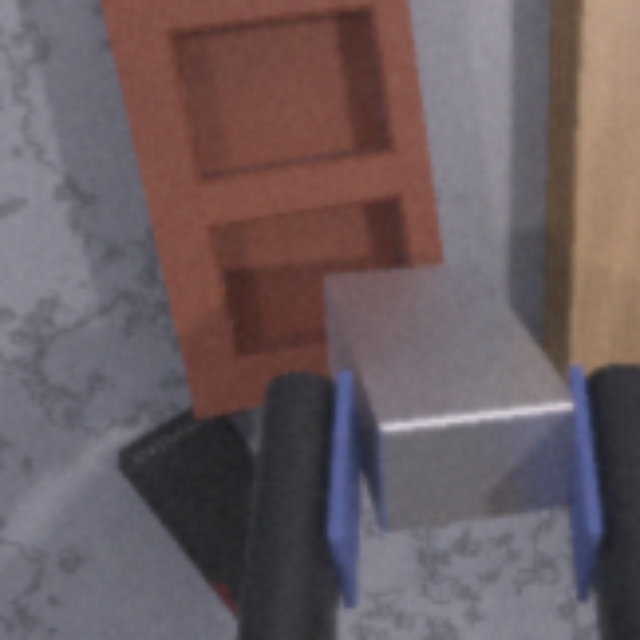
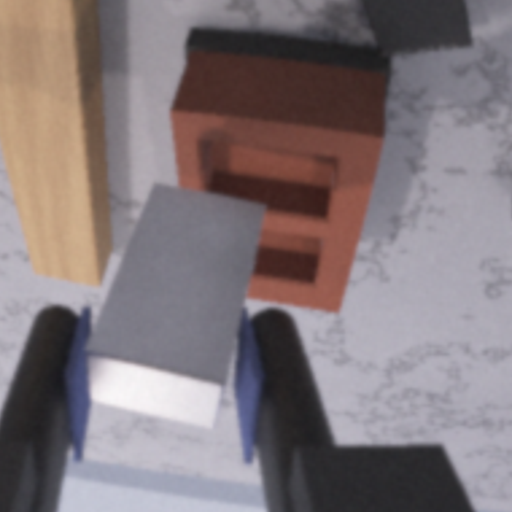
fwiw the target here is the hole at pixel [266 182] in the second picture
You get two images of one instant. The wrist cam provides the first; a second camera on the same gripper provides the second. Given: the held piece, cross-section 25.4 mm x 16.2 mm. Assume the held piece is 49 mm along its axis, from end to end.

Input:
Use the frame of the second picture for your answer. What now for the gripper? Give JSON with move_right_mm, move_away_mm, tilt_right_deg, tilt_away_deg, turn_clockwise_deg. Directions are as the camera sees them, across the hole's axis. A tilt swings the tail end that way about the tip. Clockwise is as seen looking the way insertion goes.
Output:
{"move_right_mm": 12.1, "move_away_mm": 2.4, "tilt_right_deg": 2, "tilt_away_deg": 10, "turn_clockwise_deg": -6}
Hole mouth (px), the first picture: (318,279)
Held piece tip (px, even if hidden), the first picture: (402,313)
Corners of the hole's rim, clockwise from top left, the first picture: (211,230), (398,199), (417,326), (238,359)
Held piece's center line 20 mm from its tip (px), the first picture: (429,367)
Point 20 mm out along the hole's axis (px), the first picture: (331,306)
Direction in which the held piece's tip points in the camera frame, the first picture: [-0.26, -0.47, 0.85]
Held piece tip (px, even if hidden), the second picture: (207,218)
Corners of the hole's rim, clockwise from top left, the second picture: (199,141), (337,160), (327,221), (204,203)
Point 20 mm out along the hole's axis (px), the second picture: (254,247)
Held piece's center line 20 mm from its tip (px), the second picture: (187,280)
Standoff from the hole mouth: 16.7 mm
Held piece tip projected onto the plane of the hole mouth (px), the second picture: (220,165)
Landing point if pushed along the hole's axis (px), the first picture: (386,290)

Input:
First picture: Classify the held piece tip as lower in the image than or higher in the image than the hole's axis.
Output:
Lower

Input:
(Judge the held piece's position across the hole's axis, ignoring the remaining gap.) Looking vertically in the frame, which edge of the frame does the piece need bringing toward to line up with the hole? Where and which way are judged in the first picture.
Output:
The top edge
